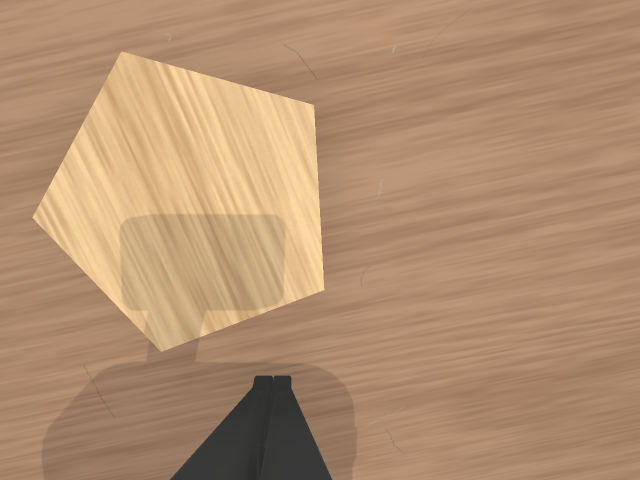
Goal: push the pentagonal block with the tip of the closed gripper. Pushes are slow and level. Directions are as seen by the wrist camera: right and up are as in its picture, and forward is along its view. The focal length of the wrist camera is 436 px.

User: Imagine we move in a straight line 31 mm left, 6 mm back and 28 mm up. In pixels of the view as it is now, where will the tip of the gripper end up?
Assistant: (169, 308)

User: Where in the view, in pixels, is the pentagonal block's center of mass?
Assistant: (199, 205)

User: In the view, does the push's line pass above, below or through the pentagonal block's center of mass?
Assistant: Below it

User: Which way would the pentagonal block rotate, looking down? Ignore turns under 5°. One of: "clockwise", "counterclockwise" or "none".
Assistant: clockwise

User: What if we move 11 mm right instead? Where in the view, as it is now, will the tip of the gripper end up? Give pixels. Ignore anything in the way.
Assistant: (306, 393)
